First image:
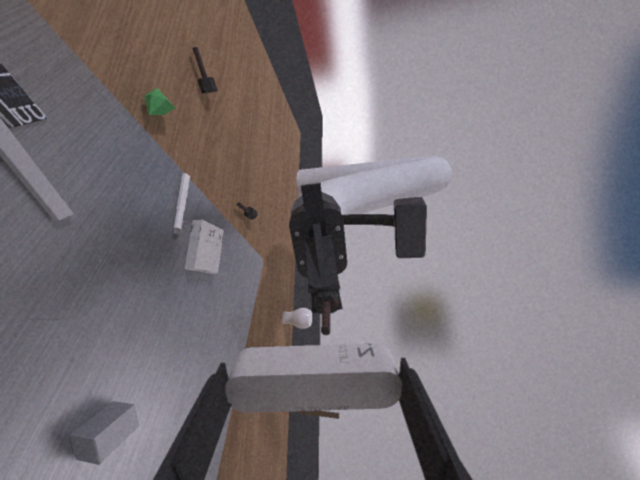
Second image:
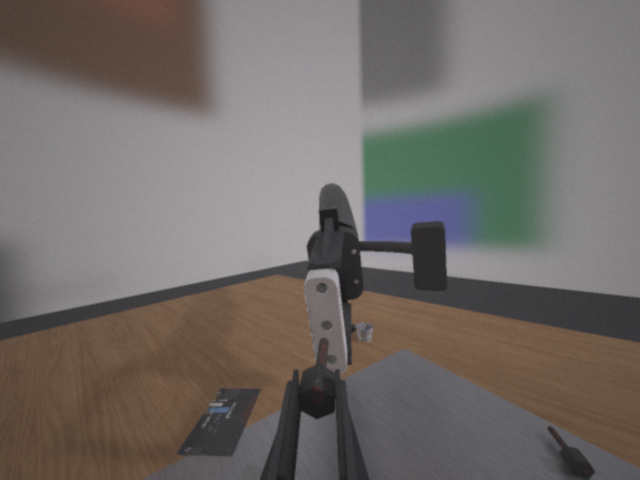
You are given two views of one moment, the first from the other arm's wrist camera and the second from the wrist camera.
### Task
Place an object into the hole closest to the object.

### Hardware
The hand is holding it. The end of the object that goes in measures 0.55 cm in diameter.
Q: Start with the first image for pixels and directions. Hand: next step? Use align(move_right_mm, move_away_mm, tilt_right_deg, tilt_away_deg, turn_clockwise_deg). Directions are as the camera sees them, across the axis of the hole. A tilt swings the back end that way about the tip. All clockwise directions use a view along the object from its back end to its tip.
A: align(-3.7, 0.3, -2, 0, 0)
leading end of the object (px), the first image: (325, 331)
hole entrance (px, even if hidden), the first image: (319, 360)
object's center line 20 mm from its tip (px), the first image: (326, 310)
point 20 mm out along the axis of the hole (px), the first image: (319, 331)
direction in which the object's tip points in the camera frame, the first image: [-0.04, 0.33, -0.94]
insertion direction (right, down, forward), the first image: [0.00, 0.32, -0.95]
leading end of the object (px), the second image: (324, 341)
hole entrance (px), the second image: (326, 325)
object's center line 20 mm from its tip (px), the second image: (320, 368)
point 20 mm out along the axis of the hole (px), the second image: (324, 347)
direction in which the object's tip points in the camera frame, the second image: [0.11, -0.23, 0.97]
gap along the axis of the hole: 19.5 mm
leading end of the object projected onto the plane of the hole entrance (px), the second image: (326, 320)
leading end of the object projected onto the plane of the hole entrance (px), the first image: (327, 359)
